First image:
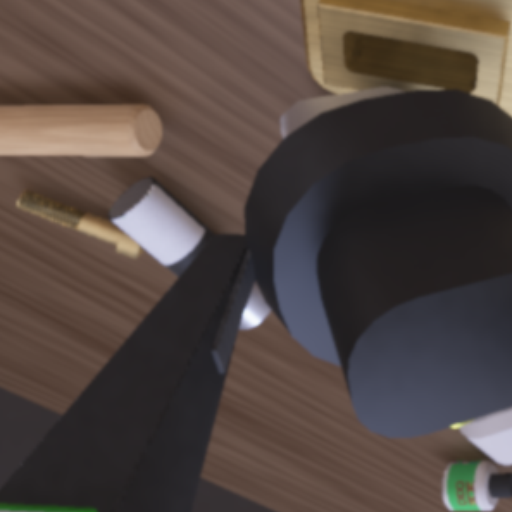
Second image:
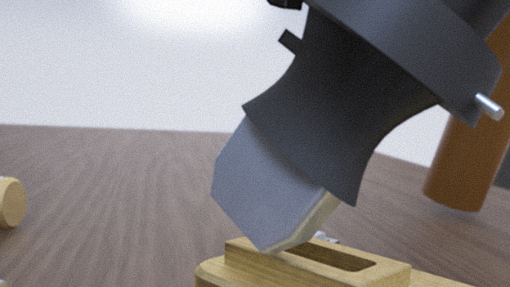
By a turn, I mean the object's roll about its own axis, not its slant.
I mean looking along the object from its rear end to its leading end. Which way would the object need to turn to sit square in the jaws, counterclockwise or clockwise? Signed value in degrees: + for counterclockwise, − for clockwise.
-4
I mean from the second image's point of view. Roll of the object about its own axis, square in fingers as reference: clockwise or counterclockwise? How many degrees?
counterclockwise, 4°
